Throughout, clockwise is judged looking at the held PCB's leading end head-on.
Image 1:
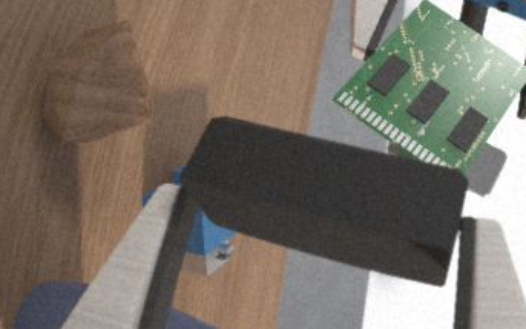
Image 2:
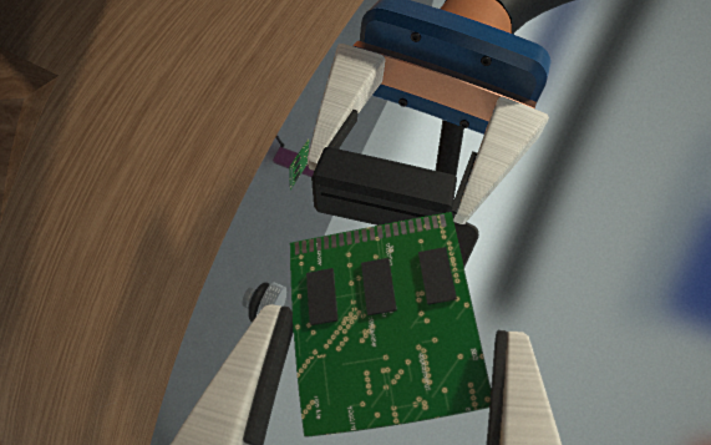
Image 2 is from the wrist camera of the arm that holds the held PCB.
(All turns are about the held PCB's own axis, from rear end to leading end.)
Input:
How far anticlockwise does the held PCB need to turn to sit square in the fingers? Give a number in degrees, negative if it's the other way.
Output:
-1
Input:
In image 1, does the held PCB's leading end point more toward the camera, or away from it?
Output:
Toward
